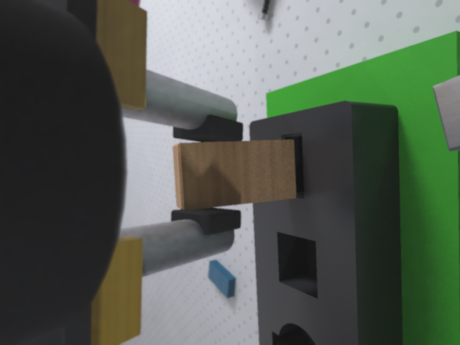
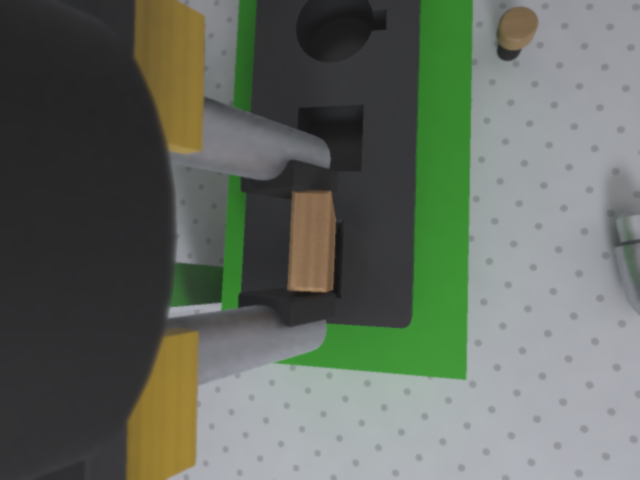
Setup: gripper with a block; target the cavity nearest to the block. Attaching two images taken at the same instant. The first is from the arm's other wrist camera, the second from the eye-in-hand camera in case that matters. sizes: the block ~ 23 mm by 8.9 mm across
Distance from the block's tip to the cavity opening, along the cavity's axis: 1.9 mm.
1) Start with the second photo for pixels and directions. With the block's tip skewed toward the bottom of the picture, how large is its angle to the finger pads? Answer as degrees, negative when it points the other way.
5

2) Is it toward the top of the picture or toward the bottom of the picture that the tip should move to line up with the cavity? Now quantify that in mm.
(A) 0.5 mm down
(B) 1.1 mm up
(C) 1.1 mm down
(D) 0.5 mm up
C
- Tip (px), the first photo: [290, 168]
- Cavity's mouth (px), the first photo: [292, 165]
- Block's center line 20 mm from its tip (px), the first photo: [245, 171]
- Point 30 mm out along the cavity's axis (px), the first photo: [230, 169]
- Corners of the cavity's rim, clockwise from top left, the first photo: [283, 137], [299, 135], [302, 195], [285, 194]
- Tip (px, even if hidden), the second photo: [320, 254]
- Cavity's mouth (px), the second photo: [324, 257]
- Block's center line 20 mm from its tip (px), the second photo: [316, 249]
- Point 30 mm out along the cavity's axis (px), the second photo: [300, 251]
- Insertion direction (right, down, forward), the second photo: [0.22, 0.08, 0.97]
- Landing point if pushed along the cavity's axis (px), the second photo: [322, 254]
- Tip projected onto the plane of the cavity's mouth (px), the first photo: [293, 168]
